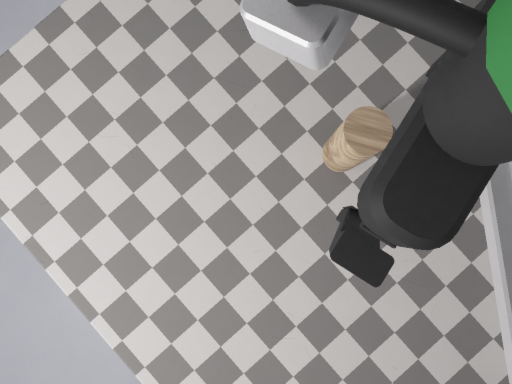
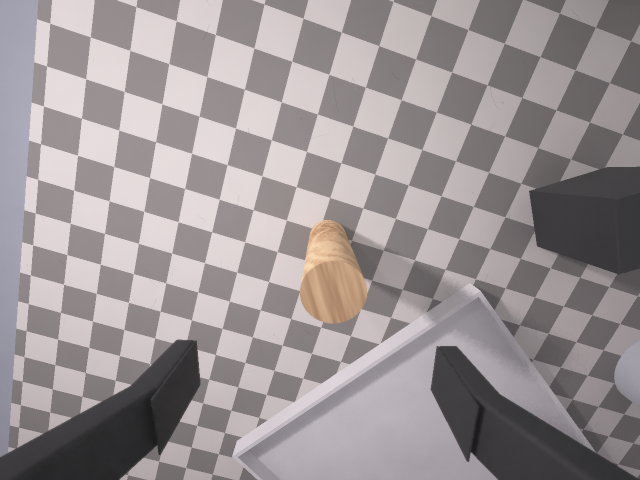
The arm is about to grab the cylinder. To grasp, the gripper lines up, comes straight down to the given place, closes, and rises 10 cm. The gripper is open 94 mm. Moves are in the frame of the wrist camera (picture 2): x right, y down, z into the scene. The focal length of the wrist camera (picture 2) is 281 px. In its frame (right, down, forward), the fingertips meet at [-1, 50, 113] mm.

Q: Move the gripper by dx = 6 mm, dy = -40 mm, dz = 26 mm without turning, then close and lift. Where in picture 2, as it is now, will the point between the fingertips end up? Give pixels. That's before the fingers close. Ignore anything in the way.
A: [329, 260]

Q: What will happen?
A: It's held firmly, and lifts cleanly.
